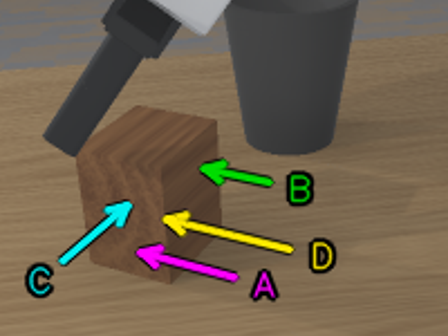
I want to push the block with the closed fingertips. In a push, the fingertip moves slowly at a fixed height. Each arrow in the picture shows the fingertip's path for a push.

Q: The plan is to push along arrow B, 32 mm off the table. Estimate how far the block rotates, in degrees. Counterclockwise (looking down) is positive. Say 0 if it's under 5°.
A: 16
